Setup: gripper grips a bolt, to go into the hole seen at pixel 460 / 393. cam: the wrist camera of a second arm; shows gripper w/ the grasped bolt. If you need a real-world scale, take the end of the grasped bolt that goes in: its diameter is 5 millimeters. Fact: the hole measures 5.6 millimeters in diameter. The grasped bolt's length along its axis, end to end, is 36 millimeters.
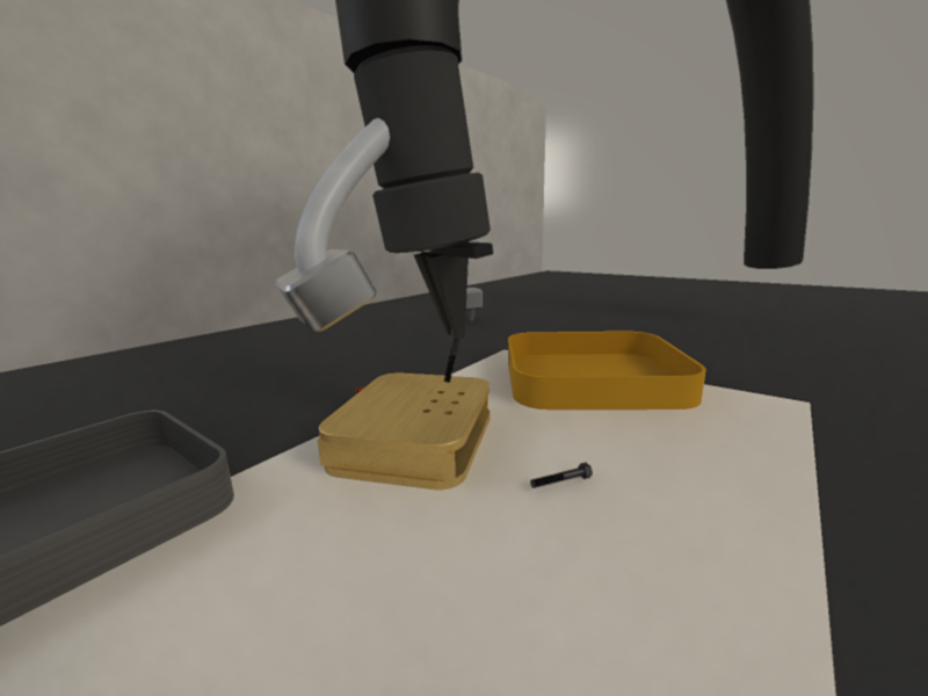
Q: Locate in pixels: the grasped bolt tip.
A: [446, 381]

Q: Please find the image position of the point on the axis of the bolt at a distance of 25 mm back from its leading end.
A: [454, 345]

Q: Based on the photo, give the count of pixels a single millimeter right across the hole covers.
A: 1.5

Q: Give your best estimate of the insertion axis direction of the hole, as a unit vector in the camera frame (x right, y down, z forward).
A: [0.03, 0.96, 0.28]

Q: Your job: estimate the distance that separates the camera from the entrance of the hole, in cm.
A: 29.2 cm

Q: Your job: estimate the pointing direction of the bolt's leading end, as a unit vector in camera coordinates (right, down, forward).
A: [-0.21, 0.97, 0.14]

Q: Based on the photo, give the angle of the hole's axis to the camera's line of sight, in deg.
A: 67.6°

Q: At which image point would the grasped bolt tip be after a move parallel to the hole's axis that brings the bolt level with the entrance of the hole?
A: [447, 397]

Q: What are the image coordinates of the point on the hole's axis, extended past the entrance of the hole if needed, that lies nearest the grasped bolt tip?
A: [460, 378]

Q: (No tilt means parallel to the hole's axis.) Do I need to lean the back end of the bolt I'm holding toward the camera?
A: Yes.

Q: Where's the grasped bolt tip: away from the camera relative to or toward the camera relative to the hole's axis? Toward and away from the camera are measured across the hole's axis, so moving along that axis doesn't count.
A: Toward

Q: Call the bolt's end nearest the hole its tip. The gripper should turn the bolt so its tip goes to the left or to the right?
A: So the tip goes to the right.

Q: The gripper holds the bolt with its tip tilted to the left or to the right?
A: The tip is tilted to the left.
